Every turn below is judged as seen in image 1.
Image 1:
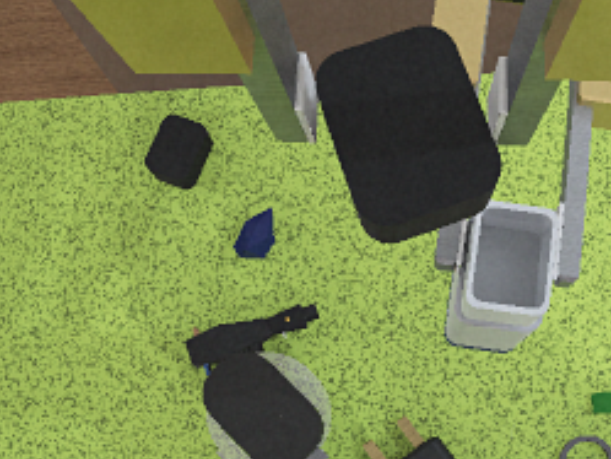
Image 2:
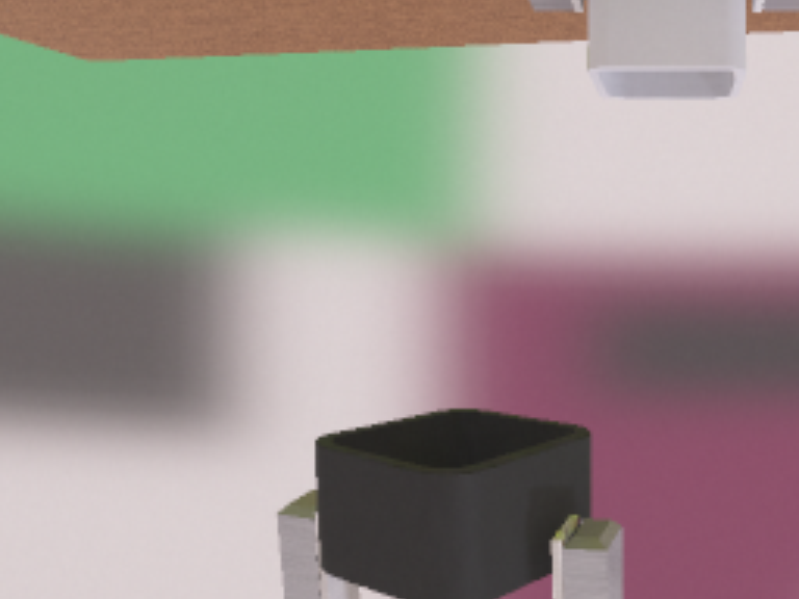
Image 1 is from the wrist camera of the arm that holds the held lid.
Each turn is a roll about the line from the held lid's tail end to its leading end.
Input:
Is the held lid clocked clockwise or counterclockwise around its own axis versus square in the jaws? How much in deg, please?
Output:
Counterclockwise, 21°
